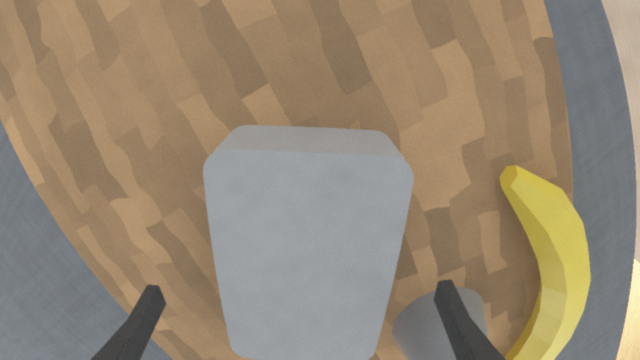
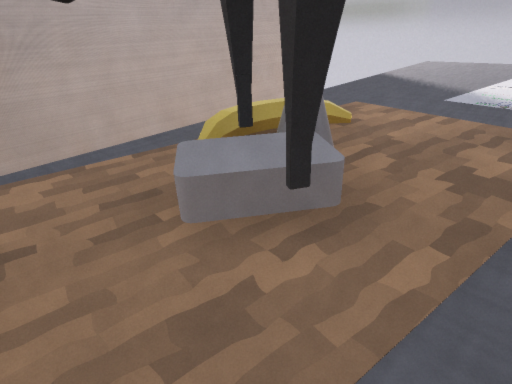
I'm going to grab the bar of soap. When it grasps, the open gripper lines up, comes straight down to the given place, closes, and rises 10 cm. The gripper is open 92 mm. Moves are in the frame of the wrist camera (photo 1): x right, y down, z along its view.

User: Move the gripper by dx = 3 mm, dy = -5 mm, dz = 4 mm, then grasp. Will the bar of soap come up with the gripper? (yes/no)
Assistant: yes

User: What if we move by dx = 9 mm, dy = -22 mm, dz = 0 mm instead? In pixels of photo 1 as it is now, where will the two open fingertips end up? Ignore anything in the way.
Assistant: [182, 234] and [464, 224]
